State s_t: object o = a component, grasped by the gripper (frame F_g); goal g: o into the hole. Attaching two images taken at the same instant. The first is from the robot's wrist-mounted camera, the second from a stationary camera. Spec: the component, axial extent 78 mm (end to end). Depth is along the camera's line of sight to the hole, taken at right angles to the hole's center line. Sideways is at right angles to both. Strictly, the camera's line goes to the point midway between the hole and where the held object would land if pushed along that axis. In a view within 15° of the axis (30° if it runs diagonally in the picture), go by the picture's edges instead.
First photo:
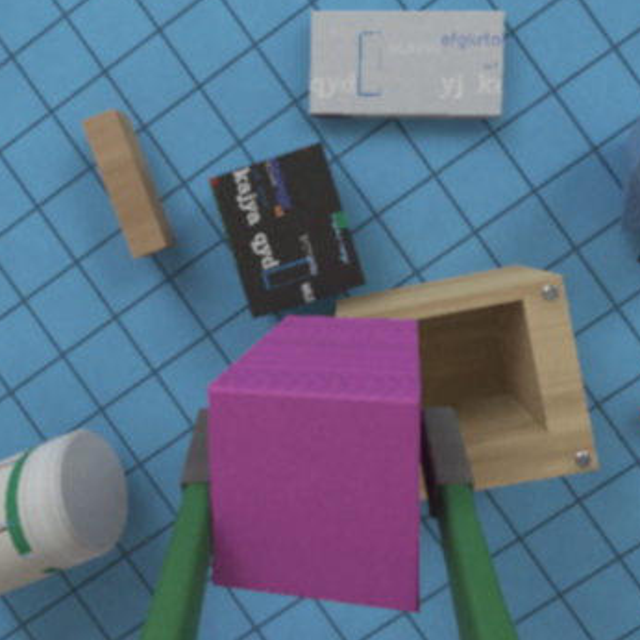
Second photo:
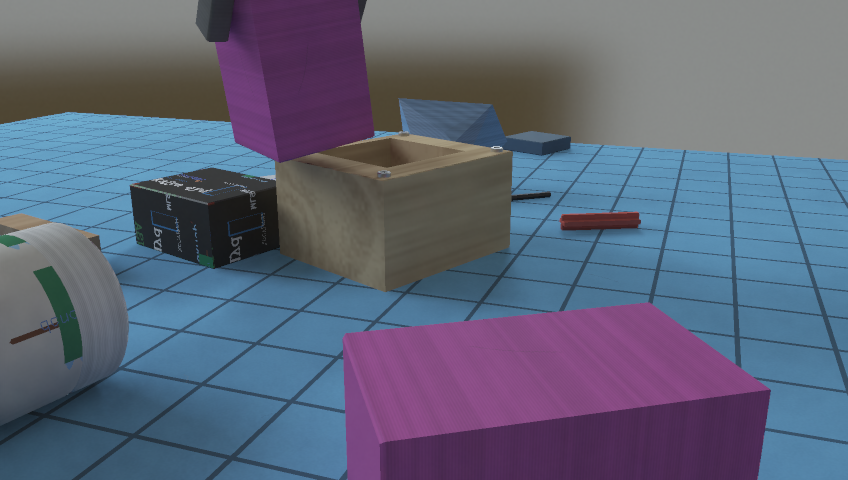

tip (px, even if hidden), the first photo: (351, 380)
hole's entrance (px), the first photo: (466, 379)
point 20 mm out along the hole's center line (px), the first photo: (480, 397)
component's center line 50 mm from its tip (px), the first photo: (330, 441)
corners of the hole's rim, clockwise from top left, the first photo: (384, 325), (522, 299), (549, 434), (411, 458)
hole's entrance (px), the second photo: (388, 151)
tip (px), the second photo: (303, 140)
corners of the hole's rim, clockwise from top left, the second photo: (311, 151), (390, 137), (465, 151), (386, 167)
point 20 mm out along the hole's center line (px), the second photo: (388, 109)
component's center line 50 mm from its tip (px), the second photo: (285, 25)
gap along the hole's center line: 9.4 mm
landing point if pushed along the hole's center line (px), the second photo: (304, 161)
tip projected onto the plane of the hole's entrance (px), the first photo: (350, 372)

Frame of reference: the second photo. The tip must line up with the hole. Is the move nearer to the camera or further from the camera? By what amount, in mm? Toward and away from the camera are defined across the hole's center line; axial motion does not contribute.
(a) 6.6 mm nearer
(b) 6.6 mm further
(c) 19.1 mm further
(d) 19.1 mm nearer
c

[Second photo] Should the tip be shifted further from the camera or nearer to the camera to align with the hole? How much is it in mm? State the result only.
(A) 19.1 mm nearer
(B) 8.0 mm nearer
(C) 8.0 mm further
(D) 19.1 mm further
D

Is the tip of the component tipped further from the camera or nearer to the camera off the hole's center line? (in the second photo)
further

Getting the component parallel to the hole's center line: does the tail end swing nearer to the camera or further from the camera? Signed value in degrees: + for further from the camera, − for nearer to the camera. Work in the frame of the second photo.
5

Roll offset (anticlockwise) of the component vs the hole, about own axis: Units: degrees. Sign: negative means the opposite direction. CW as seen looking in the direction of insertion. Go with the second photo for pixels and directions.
-11

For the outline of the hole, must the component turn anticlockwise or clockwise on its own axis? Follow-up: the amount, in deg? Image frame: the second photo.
anticlockwise, 11 degrees

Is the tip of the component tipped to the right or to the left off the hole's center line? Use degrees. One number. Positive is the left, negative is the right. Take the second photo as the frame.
-6

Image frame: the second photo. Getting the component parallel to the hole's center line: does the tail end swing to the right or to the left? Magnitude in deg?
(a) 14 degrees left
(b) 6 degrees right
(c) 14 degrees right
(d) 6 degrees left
b

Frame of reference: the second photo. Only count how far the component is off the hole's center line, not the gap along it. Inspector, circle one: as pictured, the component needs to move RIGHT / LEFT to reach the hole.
Right

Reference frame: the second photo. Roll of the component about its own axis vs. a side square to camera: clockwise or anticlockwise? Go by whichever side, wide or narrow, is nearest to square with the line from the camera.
anticlockwise
